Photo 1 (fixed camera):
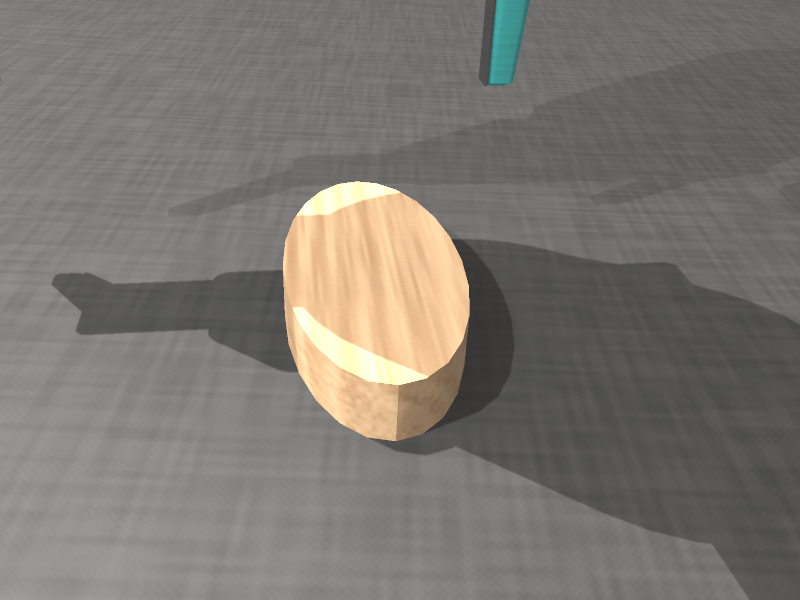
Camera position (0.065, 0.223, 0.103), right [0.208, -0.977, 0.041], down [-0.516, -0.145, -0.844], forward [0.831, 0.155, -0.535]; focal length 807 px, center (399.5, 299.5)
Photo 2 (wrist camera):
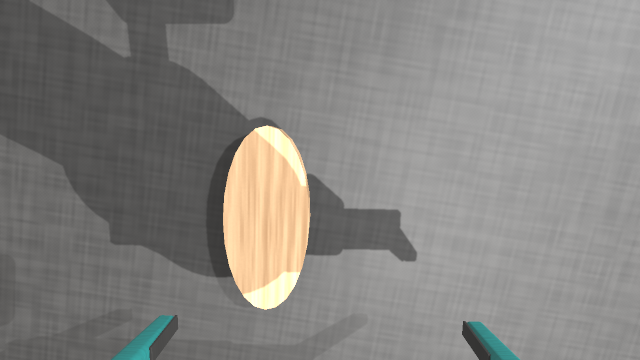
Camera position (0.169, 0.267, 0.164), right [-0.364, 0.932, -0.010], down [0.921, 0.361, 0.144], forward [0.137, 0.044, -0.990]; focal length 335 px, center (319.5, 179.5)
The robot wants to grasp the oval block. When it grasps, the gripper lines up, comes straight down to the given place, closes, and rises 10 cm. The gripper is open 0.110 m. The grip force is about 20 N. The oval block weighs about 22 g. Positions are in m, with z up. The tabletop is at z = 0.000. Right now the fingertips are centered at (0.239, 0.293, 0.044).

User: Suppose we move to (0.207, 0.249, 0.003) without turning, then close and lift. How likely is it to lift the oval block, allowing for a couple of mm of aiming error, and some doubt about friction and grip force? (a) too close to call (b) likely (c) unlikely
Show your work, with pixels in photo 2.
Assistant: Open fingertips: (147, 188) and (372, 193)
Their height above the table: 0.003 m
Way in: clear.
The fingers overlap it by 0.010 m from their tips.
Width at the pads: 0.038 m
Once gripped, the pads press on it head-on.
Weight: about 22 g
Center of mass: (268, 217), 0.012 m horizontally from the middle of where it's gripped
The pads can hold that.
Answer: b

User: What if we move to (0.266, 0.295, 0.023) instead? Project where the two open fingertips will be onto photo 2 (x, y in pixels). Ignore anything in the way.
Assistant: (183, 347) and (422, 352)
